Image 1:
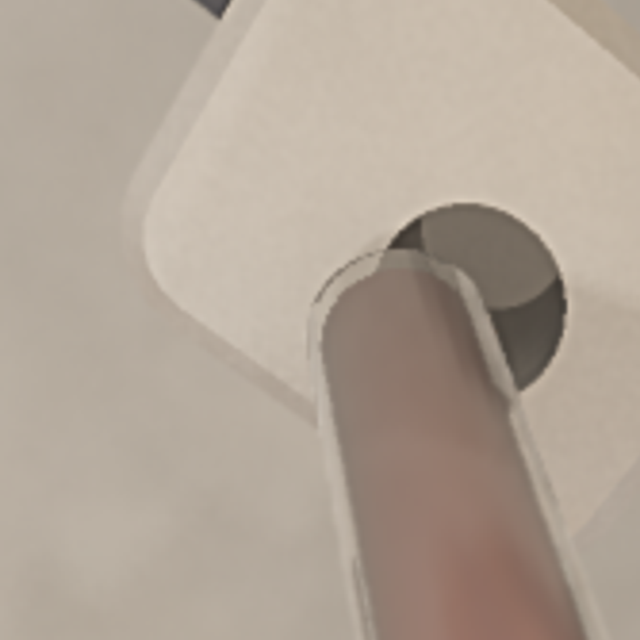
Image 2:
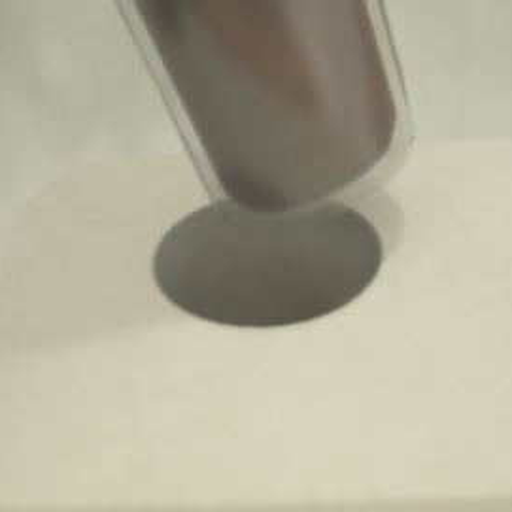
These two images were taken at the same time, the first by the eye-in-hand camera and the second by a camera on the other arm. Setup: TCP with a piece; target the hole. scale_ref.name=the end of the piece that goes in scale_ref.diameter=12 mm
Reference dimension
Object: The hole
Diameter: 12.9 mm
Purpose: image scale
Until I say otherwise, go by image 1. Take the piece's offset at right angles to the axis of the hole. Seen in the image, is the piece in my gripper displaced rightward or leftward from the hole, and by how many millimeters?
Leftward, 4.6 mm
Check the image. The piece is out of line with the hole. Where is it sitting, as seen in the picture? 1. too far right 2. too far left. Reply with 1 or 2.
2
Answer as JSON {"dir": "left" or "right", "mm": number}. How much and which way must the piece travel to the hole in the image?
{"dir": "right", "mm": 4.6}
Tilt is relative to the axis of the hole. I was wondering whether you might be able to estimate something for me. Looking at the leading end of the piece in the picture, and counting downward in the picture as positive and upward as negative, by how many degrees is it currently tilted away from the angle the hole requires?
-15°
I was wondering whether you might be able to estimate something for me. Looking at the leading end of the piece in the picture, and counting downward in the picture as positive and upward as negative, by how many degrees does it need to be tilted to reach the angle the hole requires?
+15°
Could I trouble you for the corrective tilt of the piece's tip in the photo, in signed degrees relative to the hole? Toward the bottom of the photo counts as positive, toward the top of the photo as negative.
+15°
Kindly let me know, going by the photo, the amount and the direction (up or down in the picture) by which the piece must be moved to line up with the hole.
Up, 1.2 mm
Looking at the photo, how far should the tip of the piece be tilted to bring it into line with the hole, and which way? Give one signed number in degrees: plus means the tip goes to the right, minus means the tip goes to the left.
12°
